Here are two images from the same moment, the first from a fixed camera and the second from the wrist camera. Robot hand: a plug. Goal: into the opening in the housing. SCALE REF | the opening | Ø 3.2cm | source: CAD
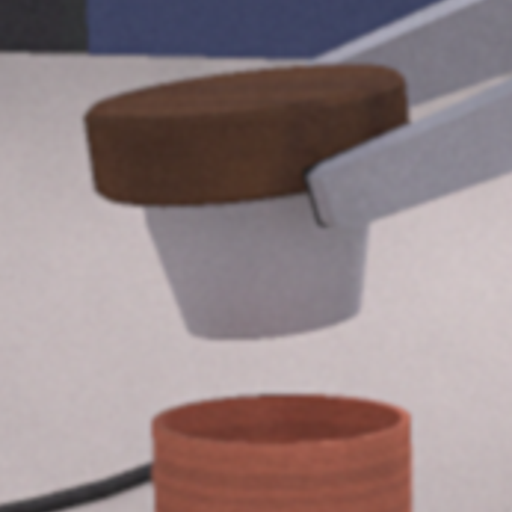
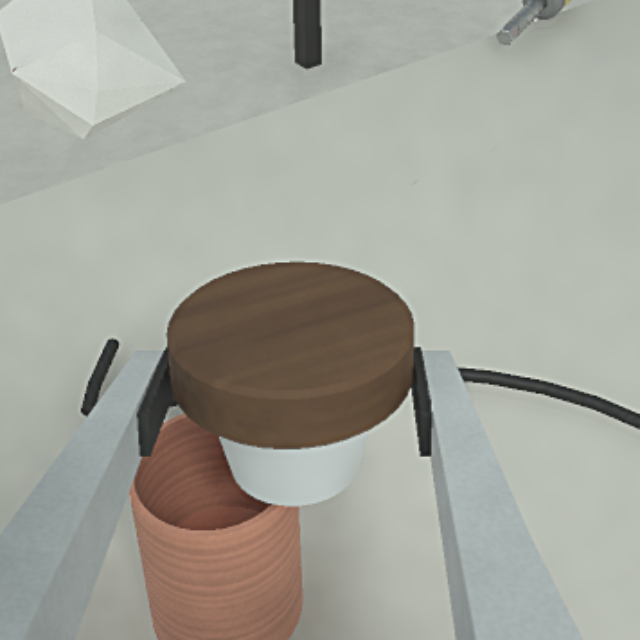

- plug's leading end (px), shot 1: (274, 318)
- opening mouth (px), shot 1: (282, 418)
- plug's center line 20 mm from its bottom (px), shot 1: (255, 177)
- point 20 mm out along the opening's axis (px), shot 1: (279, 269)
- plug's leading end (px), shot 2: (295, 460)
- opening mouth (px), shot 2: (212, 466)
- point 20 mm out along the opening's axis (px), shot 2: (204, 395)
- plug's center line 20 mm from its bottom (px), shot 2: (292, 375)
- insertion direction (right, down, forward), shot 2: [0.00, 0.84, 0.54]
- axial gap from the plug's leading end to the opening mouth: 10.3 mm
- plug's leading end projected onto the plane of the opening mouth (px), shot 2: (297, 497)
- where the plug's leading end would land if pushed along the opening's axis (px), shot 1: (275, 390)

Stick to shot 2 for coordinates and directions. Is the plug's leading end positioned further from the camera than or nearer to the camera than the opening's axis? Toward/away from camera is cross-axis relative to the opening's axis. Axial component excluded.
nearer

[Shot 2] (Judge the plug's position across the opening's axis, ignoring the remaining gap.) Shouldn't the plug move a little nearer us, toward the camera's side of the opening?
No

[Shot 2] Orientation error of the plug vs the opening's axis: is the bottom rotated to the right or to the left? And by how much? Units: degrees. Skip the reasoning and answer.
1.1° left

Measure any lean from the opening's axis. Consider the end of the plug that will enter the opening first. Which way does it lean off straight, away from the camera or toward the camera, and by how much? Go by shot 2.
Toward the camera, 7.0°

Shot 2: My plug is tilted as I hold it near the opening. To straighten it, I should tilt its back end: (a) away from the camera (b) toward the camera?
b
